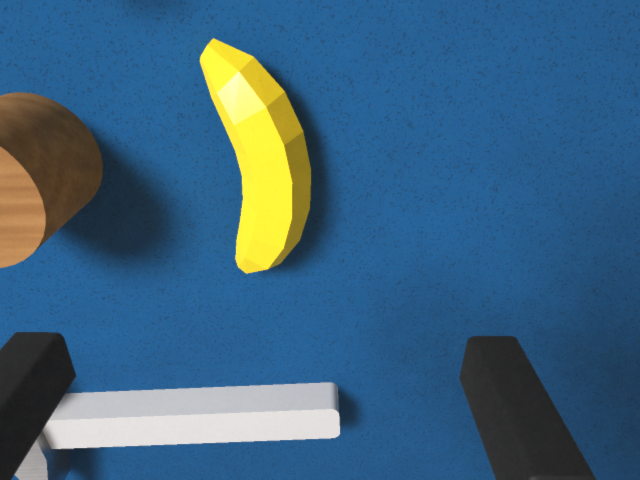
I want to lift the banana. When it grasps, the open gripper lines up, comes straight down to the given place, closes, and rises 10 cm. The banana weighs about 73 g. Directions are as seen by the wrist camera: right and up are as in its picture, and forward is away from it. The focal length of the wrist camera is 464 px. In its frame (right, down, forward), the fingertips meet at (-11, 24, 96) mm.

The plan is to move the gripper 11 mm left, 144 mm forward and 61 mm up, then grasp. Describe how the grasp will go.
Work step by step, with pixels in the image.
Open fingertips: (198, 168) and (355, 169)
Their height above the table: 8 mm
Way in: clear.
The fingers overlap it by 22 mm from their tips.
Width at the pads: 35 mm
Once gripped, the pads press on it about 5° from head-on.
Weight: about 73 g
Center of mass: (264, 173), 6 mm horizontally from the middle of where it's gripped
The pads can hold that.
Answer: It's held firmly, and lifts cleanly.

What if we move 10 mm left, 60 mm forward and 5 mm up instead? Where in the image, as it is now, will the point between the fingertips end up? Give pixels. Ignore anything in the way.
(259, 297)
